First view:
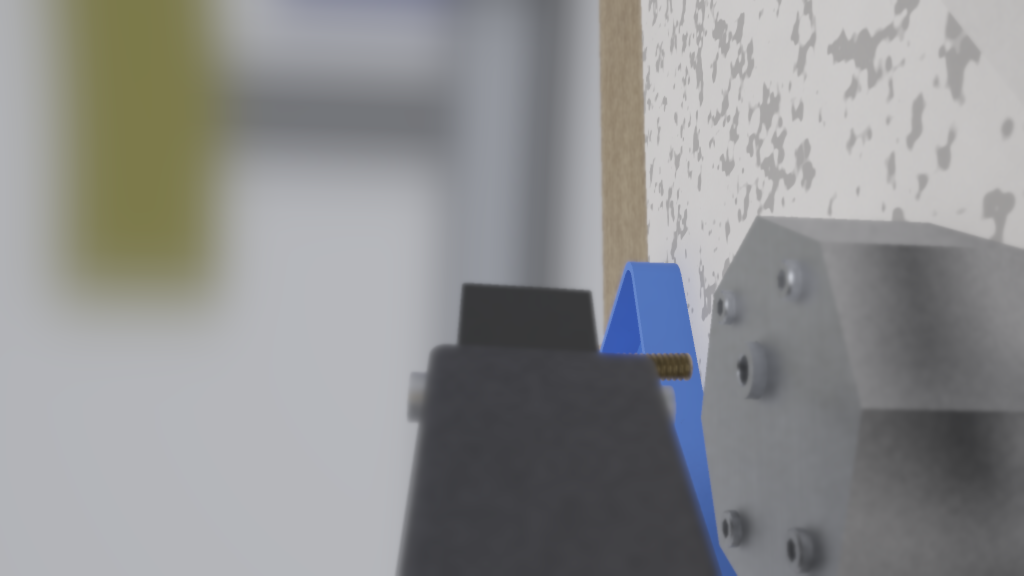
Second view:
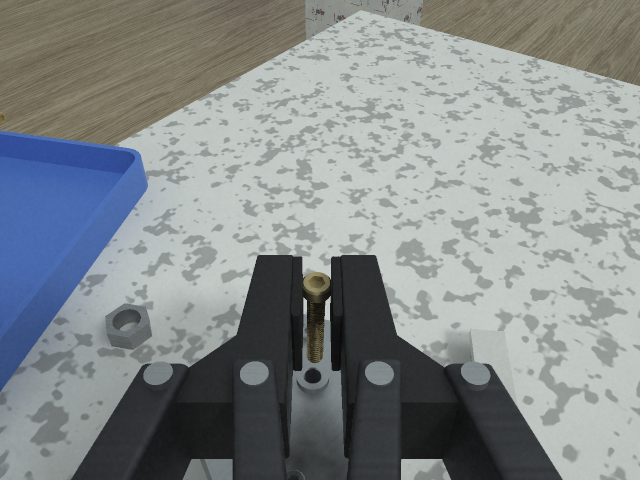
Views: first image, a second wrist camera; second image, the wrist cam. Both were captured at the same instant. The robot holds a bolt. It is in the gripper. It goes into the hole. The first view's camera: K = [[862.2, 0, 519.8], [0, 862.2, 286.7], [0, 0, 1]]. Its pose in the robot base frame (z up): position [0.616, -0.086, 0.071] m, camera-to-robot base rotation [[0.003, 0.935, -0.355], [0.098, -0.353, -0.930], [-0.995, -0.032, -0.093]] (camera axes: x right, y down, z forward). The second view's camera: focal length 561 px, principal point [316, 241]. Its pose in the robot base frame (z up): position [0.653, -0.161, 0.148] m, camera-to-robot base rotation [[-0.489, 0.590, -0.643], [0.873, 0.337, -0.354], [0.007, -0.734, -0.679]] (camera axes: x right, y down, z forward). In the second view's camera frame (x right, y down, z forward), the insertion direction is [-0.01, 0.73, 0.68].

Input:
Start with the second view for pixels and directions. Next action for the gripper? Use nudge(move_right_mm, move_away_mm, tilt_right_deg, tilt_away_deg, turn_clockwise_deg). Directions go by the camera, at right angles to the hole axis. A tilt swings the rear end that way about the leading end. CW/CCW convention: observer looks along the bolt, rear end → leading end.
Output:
nudge(-0.5, 0.0, -1, 4, 0)

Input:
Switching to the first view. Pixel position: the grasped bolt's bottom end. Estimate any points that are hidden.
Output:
[688, 366]

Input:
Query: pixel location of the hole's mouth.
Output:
[742, 370]

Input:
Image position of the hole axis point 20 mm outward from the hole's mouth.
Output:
[603, 366]

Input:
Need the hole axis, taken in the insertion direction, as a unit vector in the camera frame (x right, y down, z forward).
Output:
[1.00, 0.03, 0.09]

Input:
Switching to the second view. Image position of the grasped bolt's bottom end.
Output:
[314, 356]

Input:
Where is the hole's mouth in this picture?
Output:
[312, 375]

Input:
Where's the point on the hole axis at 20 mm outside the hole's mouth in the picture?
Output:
[312, 324]

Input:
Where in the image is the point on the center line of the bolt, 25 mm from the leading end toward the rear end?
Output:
[316, 291]

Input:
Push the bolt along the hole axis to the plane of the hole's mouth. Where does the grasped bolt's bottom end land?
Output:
[314, 375]

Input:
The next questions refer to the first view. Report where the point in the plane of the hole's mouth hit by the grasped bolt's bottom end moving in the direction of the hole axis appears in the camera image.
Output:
[743, 367]

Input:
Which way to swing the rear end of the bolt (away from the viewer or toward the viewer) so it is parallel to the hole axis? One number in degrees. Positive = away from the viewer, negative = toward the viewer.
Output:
3
